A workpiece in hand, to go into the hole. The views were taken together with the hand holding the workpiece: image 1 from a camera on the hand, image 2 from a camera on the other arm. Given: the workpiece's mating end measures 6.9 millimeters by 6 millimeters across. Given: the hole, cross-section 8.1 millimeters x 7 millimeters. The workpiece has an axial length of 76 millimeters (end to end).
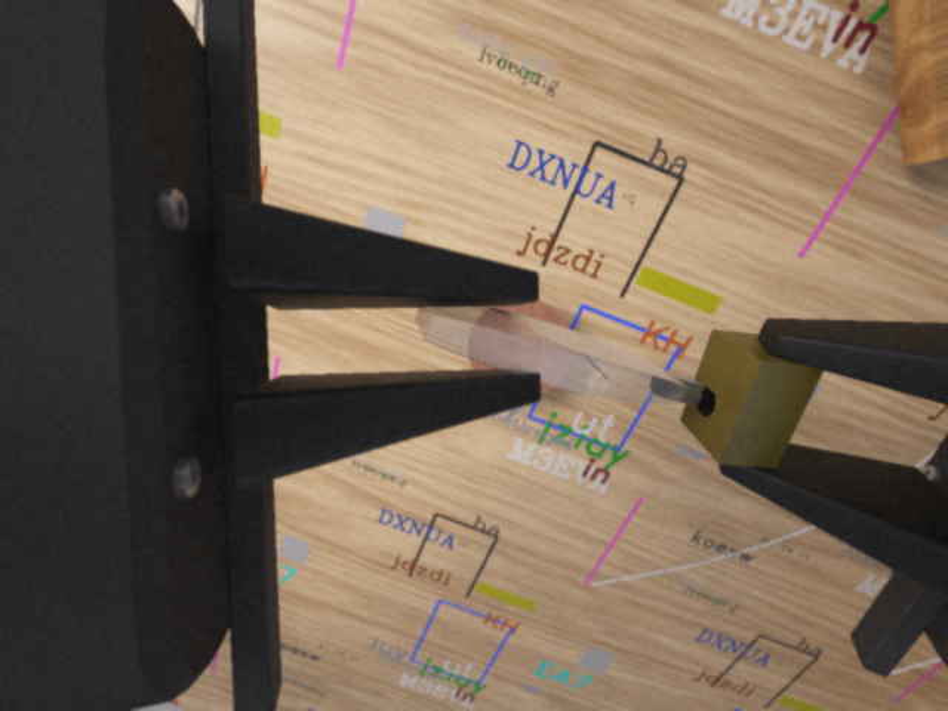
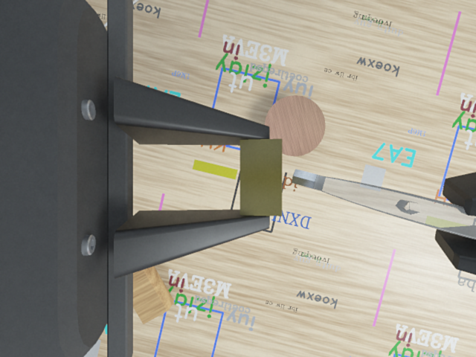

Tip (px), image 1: [692, 392]
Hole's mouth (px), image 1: [705, 402]
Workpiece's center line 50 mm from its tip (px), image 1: [535, 348]
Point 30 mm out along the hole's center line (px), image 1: [598, 393]
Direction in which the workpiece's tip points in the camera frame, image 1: [0.88, 0.23, 0.42]
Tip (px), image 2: [294, 176]
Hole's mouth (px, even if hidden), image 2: [281, 169]
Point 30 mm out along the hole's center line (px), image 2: [356, 168]
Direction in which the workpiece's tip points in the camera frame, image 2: [-0.88, -0.27, 0.40]
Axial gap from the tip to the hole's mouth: 5.2 mm
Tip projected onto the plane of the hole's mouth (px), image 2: [281, 176]
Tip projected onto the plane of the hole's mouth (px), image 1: [710, 393]
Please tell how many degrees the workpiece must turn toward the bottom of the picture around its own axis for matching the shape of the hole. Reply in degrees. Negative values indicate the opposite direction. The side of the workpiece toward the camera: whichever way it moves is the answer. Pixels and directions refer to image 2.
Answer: 1
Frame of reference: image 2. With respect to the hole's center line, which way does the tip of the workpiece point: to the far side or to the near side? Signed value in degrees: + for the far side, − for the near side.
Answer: 15
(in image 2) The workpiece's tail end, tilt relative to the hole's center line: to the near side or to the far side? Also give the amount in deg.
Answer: Near side, 15°
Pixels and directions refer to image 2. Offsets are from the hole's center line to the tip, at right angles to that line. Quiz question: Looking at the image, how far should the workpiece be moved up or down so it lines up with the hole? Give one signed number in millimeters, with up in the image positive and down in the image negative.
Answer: +2.9 mm
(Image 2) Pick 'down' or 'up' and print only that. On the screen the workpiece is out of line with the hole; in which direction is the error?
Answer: down
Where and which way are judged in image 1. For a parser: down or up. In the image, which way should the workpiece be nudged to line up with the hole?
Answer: down
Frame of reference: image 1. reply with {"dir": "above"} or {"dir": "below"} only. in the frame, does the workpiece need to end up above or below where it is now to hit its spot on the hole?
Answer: {"dir": "below"}
